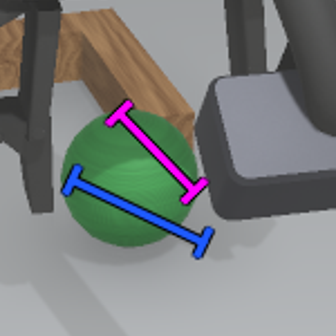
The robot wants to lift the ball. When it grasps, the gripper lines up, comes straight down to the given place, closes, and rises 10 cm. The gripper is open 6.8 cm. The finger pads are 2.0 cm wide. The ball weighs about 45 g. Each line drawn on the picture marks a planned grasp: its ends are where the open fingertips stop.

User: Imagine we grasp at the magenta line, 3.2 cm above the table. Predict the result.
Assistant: It's held firmly, and lifts cleanly.
